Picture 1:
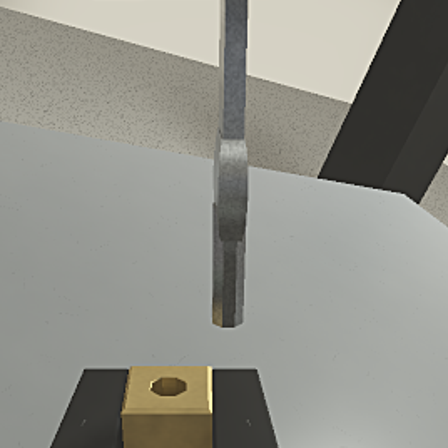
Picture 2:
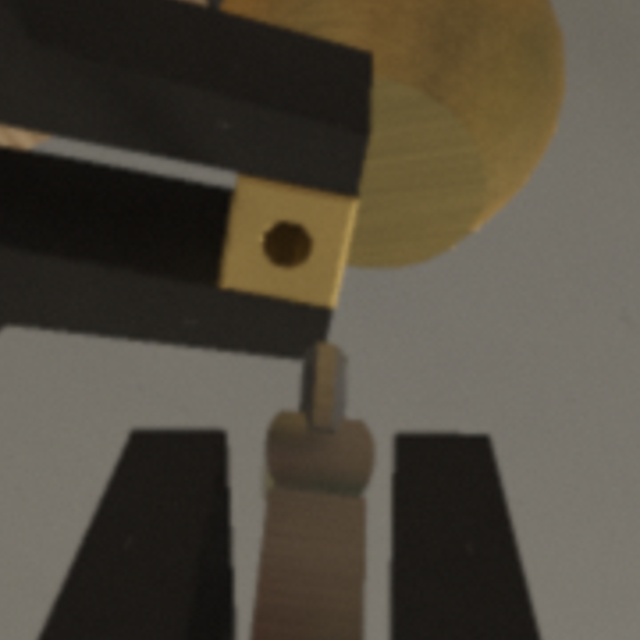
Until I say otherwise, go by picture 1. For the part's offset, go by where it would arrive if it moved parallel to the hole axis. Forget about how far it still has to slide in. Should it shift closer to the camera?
Yes

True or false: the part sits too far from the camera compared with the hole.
True

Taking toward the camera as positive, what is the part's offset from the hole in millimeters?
-4.6 mm

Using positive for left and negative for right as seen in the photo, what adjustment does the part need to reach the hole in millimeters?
+6.9 mm

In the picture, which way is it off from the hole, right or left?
right

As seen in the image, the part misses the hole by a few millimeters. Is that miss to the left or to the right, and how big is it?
To the right, 6.9 mm
